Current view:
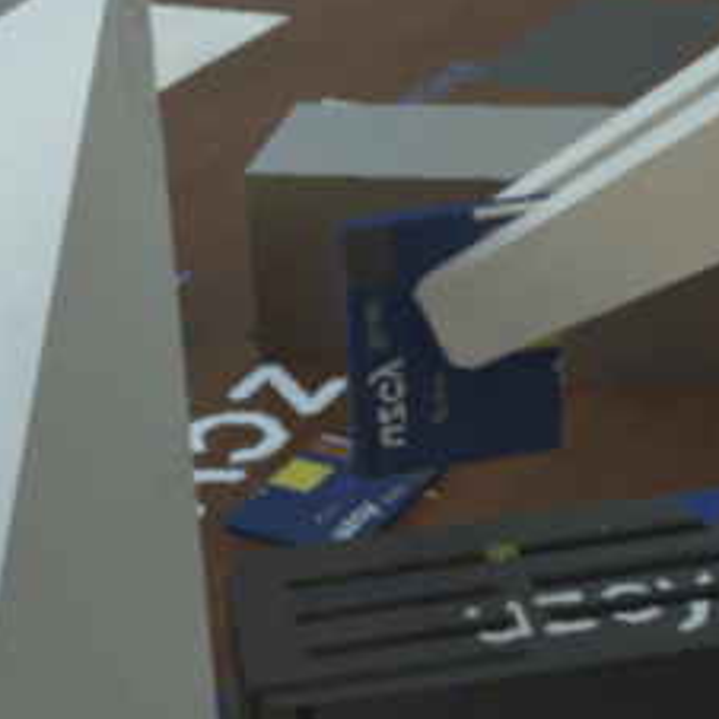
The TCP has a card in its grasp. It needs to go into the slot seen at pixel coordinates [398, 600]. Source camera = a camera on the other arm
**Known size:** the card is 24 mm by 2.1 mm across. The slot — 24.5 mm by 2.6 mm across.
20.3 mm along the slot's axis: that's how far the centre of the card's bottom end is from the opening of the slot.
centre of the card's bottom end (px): (457, 461)
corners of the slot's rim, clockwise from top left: (296, 608), (494, 580), (499, 592), (299, 620)
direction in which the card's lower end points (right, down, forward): [0.07, 0.87, 0.50]
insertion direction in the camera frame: [0.08, 0.89, 0.44]
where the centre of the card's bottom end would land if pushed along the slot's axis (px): (462, 609)
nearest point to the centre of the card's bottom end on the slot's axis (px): (389, 454)
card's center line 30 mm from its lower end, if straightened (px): (447, 219)
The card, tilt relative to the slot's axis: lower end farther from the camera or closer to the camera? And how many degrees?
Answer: farther, 3°
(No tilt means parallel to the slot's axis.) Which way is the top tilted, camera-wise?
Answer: Toward the camera.
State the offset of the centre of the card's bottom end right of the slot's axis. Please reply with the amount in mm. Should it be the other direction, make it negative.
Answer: 7.7
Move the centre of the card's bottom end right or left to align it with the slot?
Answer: left
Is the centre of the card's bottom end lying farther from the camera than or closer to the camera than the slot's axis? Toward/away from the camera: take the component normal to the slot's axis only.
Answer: closer
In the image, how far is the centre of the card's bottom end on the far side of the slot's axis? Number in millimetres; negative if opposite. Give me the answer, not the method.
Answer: -2.3
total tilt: 4°
